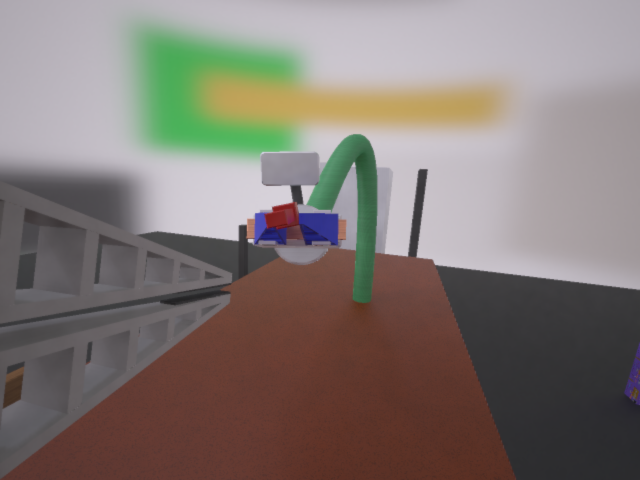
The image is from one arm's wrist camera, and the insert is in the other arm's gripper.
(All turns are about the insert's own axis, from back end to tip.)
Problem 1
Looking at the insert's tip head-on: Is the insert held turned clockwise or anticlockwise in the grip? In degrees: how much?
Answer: anticlockwise, 12°
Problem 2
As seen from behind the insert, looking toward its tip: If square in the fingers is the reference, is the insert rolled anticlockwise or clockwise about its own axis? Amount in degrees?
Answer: clockwise, 12°
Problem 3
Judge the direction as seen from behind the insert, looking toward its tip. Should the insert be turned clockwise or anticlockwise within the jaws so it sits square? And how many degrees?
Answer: anticlockwise, 12°
